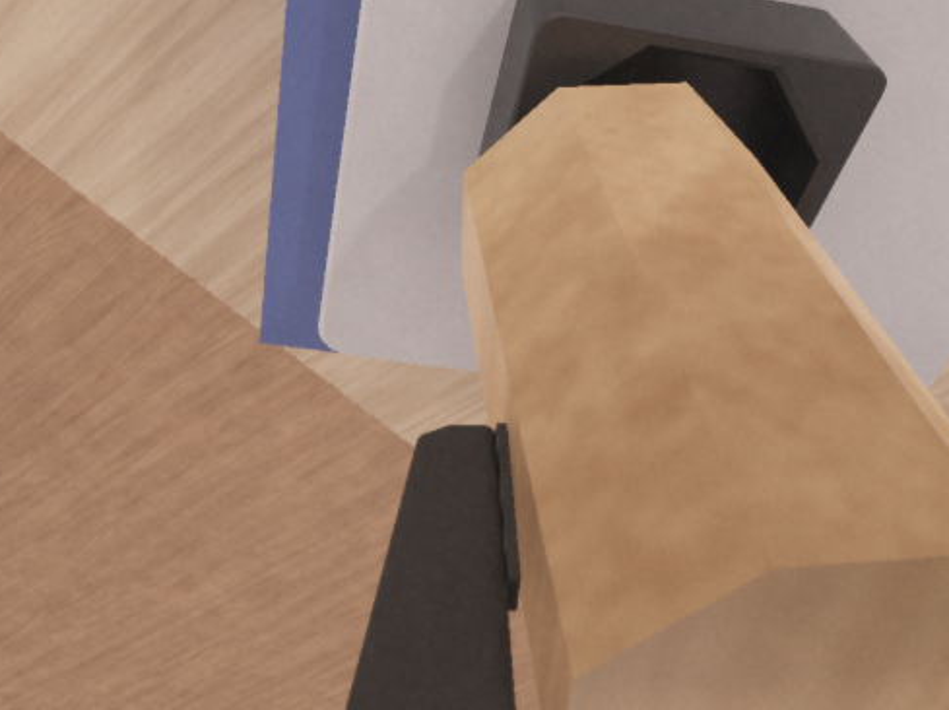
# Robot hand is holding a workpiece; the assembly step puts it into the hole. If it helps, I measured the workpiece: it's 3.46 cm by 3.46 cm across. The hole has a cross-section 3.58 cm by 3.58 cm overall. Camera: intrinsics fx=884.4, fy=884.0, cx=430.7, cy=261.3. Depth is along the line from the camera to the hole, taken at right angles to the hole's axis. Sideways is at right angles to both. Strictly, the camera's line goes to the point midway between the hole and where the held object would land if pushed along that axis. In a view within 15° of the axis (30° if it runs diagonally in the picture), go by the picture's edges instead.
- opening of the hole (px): (660, 195)
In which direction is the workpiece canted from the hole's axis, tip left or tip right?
left
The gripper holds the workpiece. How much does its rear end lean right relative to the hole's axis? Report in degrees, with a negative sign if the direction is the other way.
5
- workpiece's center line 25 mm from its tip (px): (664, 357)
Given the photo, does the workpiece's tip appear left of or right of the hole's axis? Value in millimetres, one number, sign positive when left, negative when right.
7
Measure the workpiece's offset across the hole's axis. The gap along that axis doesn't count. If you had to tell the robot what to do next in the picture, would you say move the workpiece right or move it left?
I'd say move it right.
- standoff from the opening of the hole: 4 mm
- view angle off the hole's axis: 36°
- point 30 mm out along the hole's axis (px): (724, 365)
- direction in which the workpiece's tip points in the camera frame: [-0.08, -0.60, 0.80]
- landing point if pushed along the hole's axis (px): (599, 198)
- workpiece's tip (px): (604, 216)
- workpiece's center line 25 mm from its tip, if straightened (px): (643, 361)
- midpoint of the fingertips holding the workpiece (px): (706, 438)
